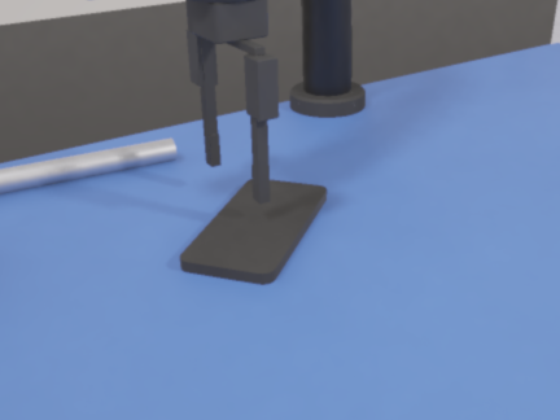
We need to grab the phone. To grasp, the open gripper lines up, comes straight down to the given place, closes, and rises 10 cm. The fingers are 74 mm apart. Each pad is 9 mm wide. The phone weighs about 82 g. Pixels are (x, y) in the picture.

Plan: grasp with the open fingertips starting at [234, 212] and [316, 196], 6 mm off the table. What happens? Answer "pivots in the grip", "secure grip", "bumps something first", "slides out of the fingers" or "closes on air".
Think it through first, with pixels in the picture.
Way in: a finger hits the phone at [315, 191].
Answer: bumps something first
